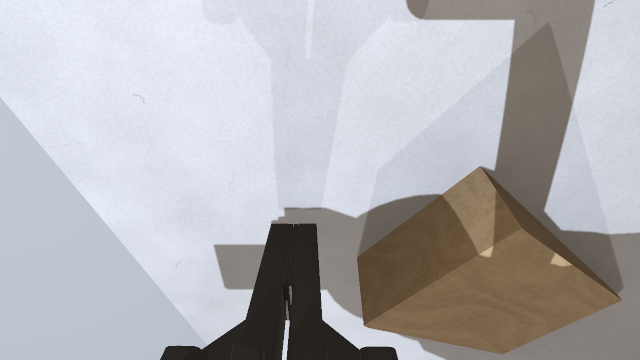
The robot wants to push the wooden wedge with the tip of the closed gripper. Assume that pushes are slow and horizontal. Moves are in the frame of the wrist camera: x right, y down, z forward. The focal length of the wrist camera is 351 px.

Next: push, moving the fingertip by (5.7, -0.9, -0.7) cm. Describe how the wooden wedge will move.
It slides, and turns clockwise by about 20° (seen from above).

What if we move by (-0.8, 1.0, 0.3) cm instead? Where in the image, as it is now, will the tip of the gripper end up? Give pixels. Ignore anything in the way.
(271, 269)

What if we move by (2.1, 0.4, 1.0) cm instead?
(355, 247)

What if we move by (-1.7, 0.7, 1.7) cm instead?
(253, 252)

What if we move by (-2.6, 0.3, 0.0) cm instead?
(216, 251)

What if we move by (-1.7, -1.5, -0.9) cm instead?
(238, 198)
